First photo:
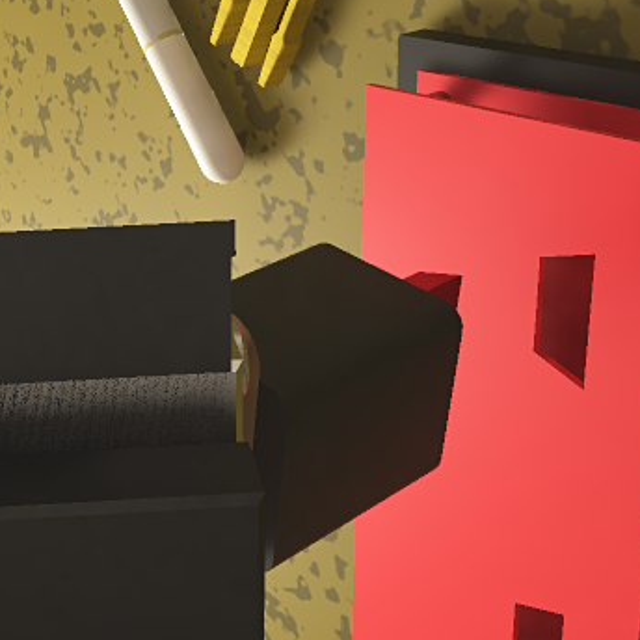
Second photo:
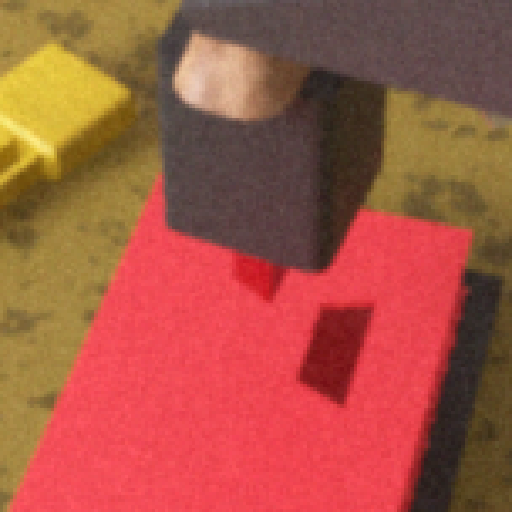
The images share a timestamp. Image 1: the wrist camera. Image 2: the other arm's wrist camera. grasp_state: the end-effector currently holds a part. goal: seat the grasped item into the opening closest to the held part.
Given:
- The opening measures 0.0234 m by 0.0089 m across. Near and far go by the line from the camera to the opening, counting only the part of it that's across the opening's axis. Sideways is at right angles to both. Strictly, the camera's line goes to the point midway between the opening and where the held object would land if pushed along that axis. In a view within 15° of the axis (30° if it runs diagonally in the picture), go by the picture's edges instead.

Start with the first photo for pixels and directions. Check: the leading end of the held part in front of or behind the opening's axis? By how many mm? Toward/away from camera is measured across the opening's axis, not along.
7.0 mm behind
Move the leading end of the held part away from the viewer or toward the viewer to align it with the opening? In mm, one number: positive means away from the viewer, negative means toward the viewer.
-7.0
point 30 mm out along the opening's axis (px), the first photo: (447, 376)
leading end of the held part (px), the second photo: (274, 254)
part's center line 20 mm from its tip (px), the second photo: (275, 166)
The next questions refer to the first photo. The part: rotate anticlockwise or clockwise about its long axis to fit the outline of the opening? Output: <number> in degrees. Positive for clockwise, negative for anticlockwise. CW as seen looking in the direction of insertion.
-6
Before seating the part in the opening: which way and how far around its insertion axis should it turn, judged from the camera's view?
counterclockwise 6°
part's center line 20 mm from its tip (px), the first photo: (352, 364)
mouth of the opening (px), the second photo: (334, 346)
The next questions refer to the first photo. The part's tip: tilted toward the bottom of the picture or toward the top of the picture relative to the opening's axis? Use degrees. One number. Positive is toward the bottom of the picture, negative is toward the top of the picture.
0
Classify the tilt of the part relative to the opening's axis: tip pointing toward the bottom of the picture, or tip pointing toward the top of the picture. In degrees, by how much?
0°
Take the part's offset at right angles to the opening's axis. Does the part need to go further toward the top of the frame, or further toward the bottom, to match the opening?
Further toward the bottom
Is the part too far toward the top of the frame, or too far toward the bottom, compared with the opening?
Too far toward the top
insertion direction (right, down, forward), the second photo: [0.06, 0.71, 0.70]
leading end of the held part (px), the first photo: (434, 322)
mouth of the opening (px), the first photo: (562, 313)
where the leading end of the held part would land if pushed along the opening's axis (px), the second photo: (275, 329)
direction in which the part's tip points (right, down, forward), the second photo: [0.05, 0.71, 0.71]
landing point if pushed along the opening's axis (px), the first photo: (503, 288)
